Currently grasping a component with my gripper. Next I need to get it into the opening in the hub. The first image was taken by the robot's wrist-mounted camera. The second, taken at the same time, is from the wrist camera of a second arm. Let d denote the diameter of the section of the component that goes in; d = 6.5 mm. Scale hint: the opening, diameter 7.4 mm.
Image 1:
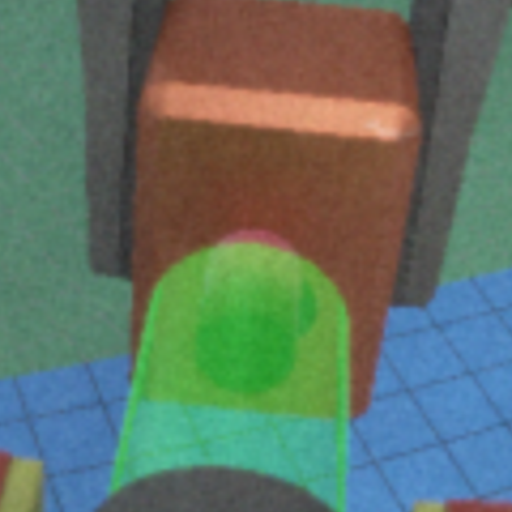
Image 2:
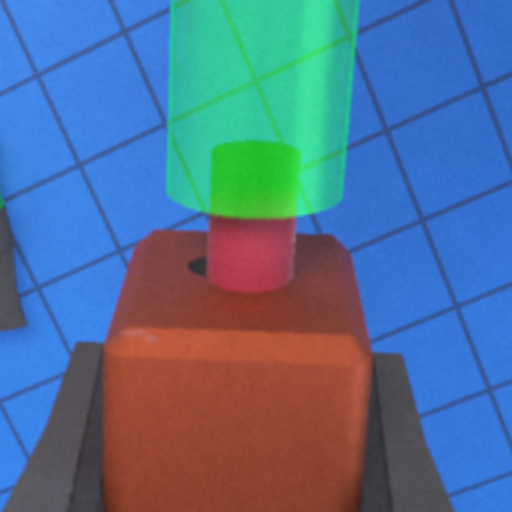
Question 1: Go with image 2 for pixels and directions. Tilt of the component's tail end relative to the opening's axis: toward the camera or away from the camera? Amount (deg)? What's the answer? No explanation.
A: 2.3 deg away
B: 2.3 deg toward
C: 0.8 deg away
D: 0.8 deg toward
B
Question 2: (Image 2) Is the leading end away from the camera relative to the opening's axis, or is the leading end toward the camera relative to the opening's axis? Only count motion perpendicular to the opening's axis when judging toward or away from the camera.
toward
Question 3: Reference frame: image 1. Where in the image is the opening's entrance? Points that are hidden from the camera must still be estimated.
[266, 307]
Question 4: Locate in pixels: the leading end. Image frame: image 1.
[254, 266]
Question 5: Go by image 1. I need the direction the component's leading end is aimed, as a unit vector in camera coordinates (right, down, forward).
[0.09, -0.45, 0.89]
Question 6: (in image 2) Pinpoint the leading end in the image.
[249, 278]
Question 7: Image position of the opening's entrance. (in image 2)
[234, 267]
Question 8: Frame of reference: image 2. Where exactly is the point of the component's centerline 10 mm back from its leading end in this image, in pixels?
[256, 147]
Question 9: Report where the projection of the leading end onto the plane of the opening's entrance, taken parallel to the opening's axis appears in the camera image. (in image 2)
[248, 281]
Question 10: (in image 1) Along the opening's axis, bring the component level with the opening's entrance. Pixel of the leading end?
[254, 264]
